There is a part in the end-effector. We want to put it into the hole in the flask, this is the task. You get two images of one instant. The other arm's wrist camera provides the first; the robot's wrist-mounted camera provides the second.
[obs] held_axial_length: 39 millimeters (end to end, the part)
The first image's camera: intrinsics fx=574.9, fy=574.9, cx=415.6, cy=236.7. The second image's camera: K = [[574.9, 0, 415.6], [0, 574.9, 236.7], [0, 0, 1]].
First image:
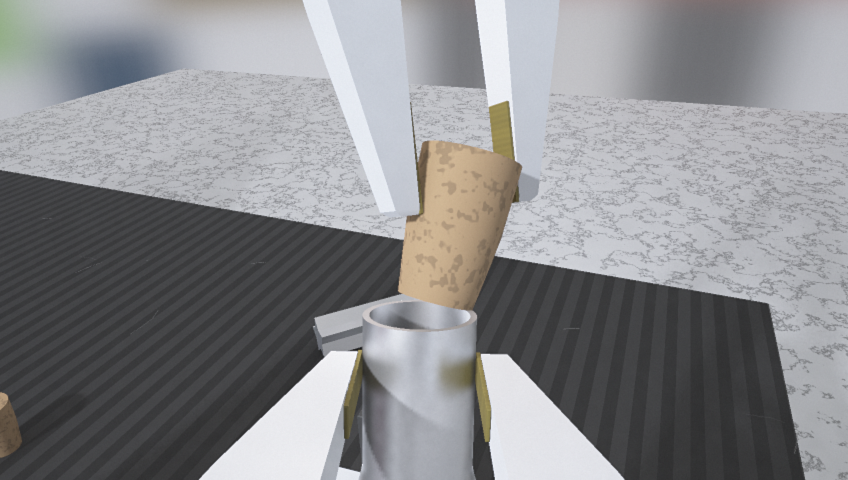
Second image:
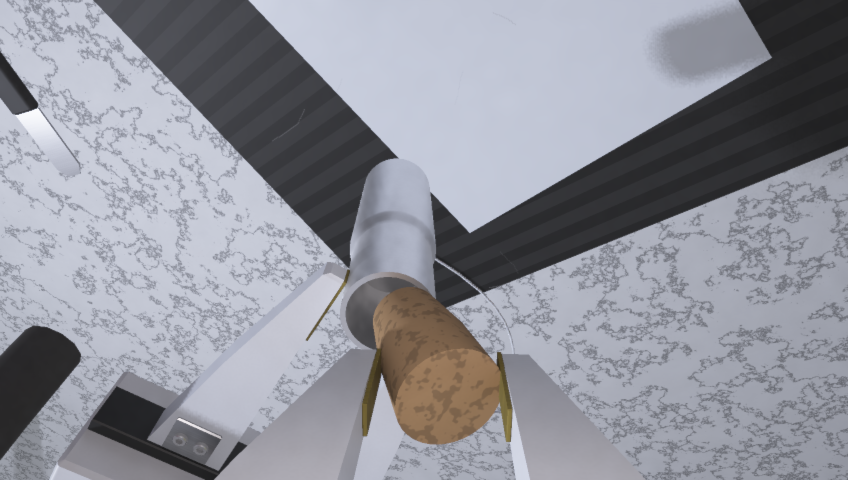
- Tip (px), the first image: [435, 300]
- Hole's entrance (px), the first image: [419, 314]
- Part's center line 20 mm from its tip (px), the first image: [454, 225]
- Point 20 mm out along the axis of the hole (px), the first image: [420, 236]
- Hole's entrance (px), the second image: [388, 315]
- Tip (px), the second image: [406, 317]
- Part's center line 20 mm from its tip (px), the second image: [426, 354]
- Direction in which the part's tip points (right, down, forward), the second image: [-0.28, -0.36, 0.89]
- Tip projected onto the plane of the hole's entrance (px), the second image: [406, 312]
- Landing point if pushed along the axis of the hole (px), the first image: [434, 310]
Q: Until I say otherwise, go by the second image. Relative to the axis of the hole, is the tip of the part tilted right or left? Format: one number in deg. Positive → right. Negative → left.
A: -16
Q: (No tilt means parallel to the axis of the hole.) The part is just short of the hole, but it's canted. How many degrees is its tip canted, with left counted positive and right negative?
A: +16°
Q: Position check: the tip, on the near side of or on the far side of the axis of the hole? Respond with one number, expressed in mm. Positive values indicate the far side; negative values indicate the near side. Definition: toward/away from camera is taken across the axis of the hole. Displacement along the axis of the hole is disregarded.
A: -1.3
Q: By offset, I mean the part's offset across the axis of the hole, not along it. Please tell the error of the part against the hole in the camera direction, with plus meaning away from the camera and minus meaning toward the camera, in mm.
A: -1.3 mm
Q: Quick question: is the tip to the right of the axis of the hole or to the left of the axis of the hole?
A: Right
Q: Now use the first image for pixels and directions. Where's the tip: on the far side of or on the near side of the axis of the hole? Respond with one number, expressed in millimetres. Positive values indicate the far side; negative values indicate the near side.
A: +3.7
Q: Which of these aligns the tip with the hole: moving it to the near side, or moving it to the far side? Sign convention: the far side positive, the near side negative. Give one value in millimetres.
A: -3.7
